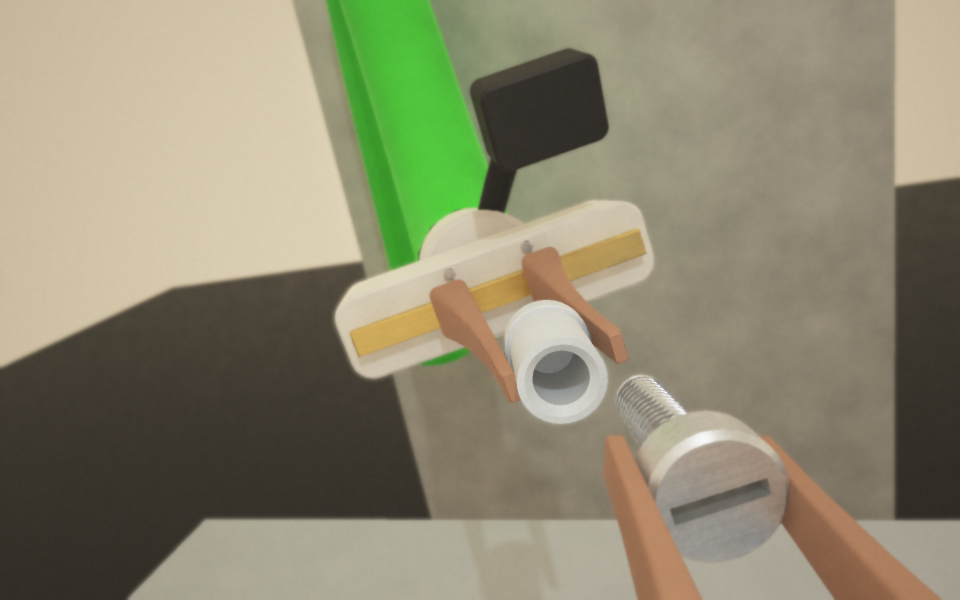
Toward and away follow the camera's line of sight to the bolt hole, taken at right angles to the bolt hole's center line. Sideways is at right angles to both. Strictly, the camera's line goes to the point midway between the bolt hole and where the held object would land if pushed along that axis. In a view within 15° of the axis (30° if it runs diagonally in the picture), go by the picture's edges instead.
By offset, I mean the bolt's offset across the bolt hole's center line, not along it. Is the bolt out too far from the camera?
Yes

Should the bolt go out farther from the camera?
No

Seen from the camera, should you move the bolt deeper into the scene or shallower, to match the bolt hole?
Shallower

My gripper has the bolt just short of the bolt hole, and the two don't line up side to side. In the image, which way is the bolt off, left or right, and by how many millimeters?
Right, 13.0 mm

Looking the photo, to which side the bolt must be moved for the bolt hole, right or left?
Left

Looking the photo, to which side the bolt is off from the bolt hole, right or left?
Right
